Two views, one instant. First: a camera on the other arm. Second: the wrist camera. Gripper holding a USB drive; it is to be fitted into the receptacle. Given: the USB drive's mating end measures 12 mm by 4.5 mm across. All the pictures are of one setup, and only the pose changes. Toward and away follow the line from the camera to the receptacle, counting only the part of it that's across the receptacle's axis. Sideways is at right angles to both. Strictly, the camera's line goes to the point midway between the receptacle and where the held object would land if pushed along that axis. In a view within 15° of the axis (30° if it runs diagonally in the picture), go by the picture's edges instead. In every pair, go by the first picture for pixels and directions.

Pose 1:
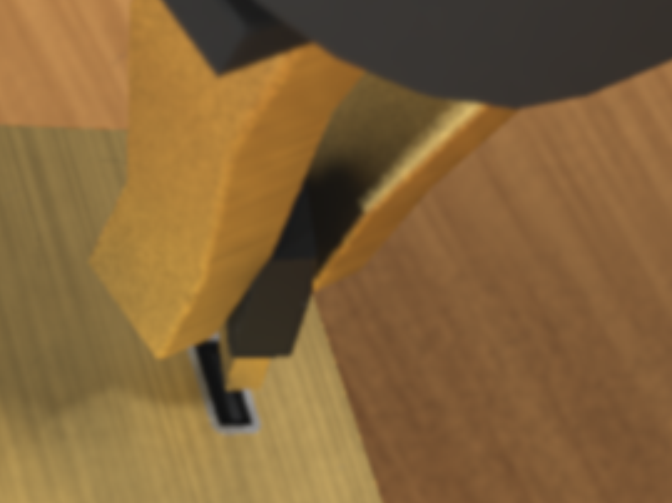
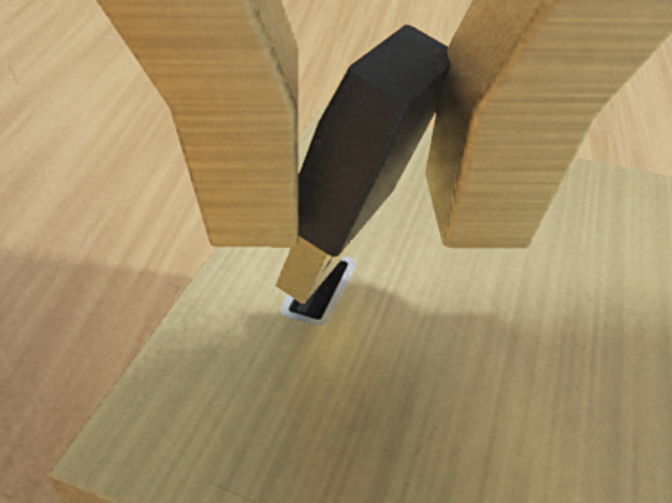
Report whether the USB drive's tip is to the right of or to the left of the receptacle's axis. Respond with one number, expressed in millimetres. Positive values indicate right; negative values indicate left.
-1.2
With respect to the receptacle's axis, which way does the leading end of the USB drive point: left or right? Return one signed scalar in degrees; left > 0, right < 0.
-10
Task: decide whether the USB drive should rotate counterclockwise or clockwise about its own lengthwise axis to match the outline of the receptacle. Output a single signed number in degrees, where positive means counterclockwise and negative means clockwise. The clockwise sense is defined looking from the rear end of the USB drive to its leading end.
9
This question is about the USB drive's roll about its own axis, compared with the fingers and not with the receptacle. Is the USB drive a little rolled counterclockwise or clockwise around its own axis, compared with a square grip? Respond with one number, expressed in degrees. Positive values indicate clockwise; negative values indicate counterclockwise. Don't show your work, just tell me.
31
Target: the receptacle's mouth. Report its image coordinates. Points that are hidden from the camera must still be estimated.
(222, 383)

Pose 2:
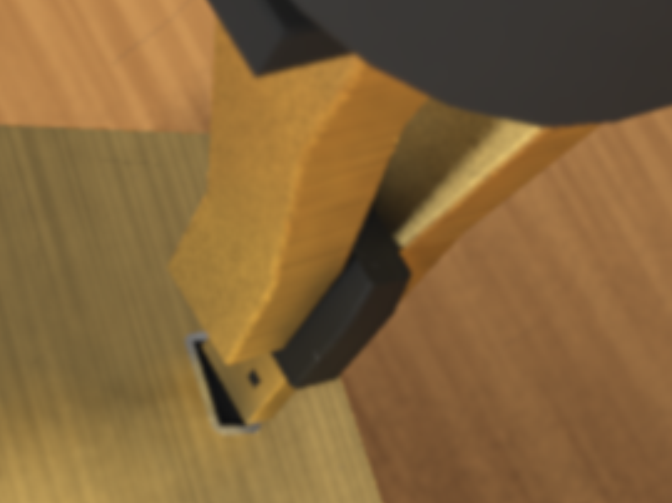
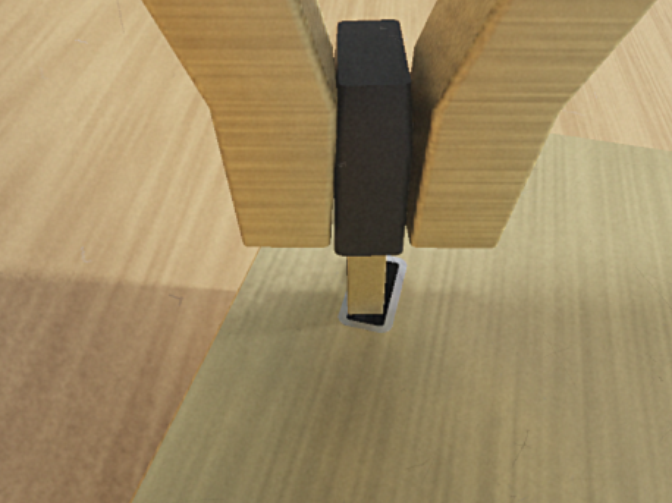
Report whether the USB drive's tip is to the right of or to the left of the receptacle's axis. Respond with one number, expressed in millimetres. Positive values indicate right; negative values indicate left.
1.3
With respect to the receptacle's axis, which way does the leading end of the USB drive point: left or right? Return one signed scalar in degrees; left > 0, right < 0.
2
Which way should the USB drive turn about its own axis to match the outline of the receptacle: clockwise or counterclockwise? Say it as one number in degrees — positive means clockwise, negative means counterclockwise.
14
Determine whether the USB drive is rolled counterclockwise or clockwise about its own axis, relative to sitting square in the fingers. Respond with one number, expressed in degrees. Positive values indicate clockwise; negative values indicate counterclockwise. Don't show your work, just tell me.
2
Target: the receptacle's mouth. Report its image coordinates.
(222, 383)

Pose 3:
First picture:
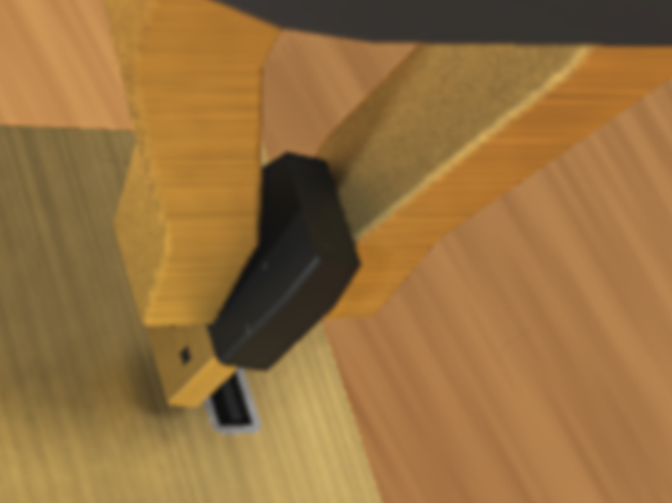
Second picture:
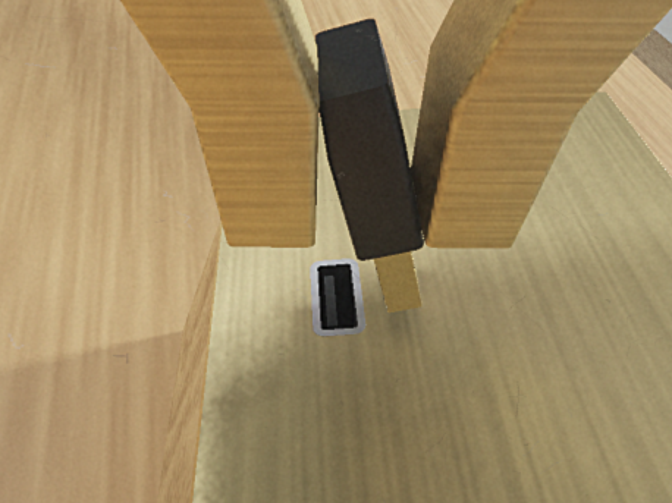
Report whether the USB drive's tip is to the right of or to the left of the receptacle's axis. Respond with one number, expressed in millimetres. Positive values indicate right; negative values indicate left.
-6.6
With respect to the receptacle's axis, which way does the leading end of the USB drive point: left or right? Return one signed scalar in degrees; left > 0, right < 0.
7
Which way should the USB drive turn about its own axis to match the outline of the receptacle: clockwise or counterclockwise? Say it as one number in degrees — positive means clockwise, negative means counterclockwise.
-1
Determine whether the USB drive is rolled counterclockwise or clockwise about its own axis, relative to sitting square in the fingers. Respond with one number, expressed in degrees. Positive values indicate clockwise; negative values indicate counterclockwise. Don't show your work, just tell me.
0
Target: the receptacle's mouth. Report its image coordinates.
(222, 383)

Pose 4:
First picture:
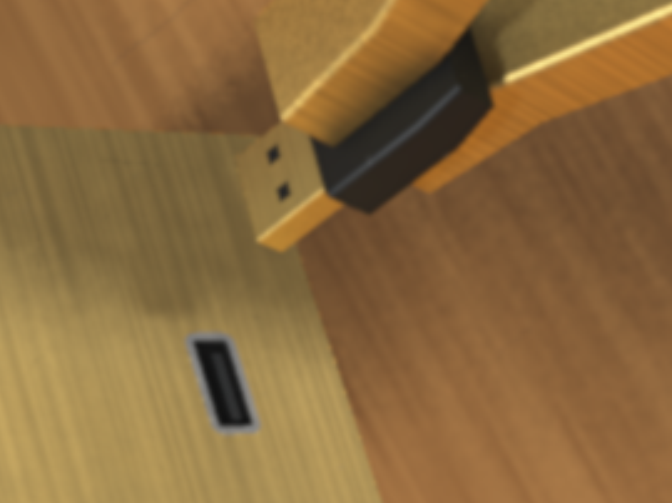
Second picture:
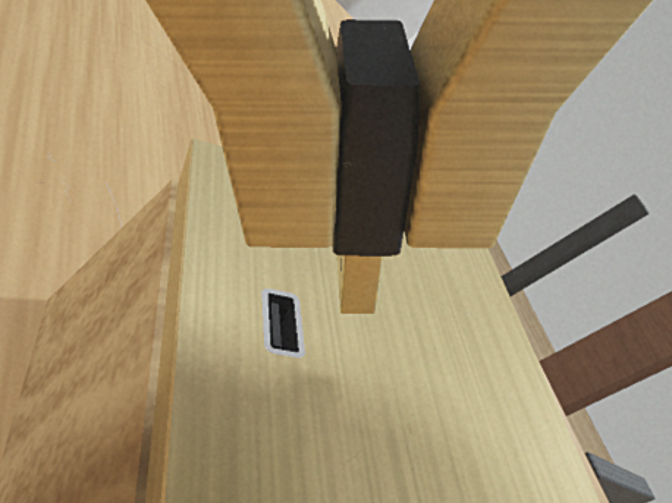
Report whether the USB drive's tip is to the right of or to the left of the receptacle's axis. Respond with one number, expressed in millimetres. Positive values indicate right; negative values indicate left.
-8.9
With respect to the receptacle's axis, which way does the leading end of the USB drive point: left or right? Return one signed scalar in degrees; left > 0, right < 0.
15
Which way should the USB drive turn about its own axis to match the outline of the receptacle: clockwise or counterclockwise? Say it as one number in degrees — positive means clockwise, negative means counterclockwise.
-5
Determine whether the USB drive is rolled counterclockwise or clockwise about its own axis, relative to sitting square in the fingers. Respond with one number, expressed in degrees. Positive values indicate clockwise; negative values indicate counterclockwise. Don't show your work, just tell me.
0
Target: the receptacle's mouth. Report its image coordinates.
(222, 383)
